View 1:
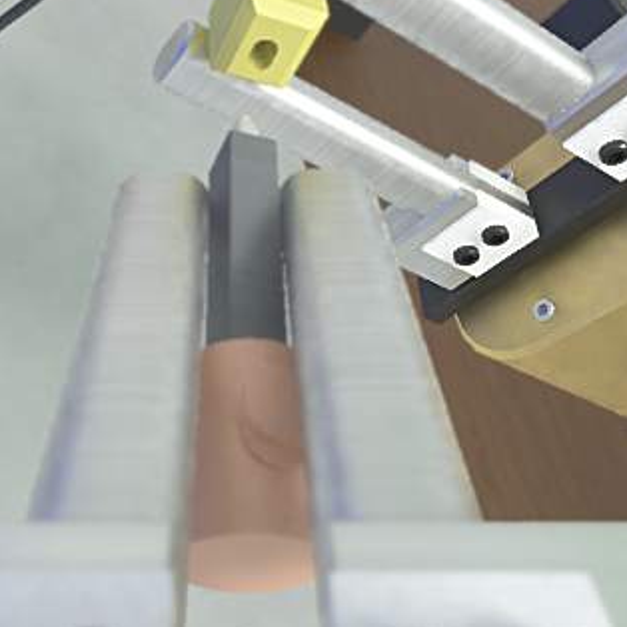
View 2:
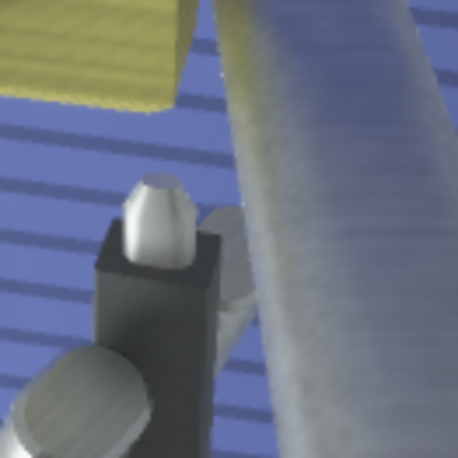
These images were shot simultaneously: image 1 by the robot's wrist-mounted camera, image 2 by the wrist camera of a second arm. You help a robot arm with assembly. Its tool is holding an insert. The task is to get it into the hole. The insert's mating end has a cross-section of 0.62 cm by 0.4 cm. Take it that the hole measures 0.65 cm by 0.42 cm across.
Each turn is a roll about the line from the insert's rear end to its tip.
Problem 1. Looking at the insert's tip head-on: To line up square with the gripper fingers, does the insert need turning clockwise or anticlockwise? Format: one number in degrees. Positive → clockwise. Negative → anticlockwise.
21
